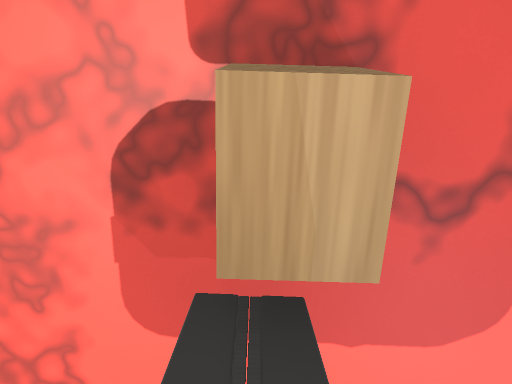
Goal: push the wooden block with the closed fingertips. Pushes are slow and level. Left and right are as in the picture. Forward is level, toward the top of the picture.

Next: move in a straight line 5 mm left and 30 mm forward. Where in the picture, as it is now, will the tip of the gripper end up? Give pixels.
(222, 212)

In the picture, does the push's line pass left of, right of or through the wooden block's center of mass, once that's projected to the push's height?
Left of it

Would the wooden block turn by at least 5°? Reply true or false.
true
